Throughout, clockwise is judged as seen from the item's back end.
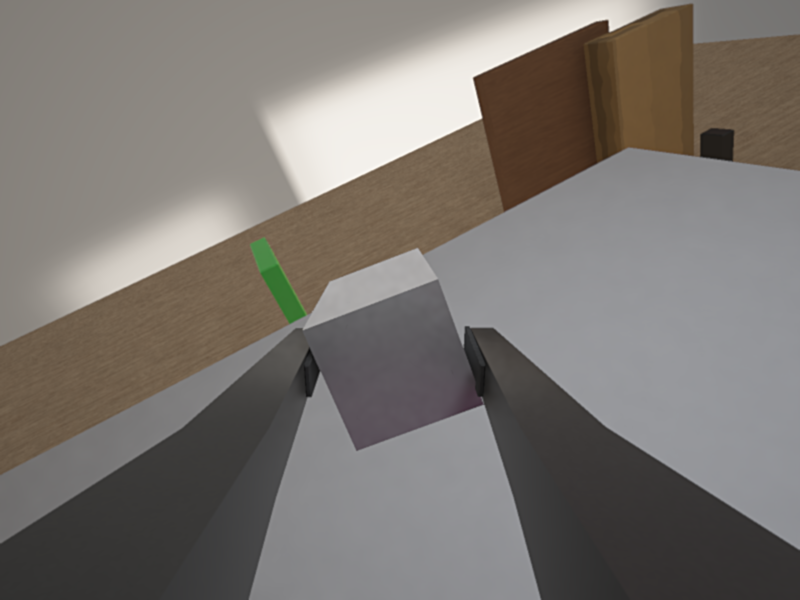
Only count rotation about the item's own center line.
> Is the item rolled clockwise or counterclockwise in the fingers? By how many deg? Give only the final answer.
21° counterclockwise
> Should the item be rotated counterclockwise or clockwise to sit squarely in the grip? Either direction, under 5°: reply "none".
Clockwise
